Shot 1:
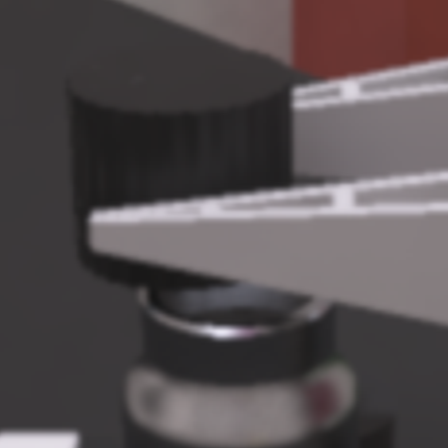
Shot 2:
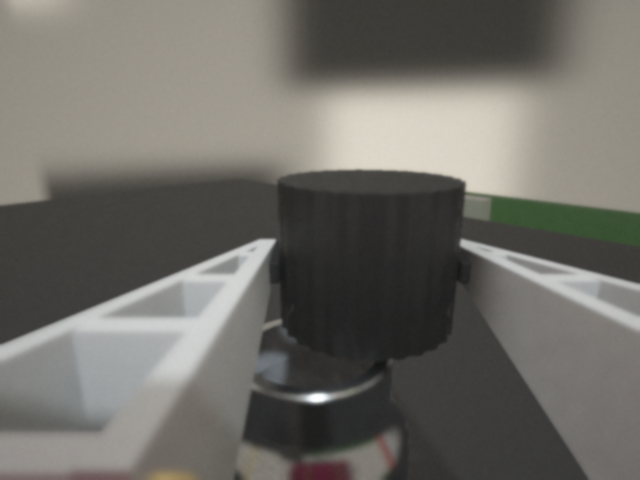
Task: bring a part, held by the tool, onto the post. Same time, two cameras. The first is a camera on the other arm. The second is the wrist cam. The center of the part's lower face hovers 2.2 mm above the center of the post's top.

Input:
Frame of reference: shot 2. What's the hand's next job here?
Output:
Move the part 11.6 mm left and 10.6 mm closer to the camera. Then guide it straight on.
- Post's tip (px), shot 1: (237, 289)
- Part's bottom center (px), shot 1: (185, 248)
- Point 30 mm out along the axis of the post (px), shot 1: (234, 123)
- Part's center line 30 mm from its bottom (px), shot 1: (179, 85)
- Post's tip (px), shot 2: (311, 348)
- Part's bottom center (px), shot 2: (364, 317)
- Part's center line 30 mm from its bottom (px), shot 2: (369, 186)
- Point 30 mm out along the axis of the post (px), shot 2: (308, 206)
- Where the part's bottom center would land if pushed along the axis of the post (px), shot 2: (364, 325)
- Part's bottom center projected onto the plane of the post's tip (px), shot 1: (186, 260)
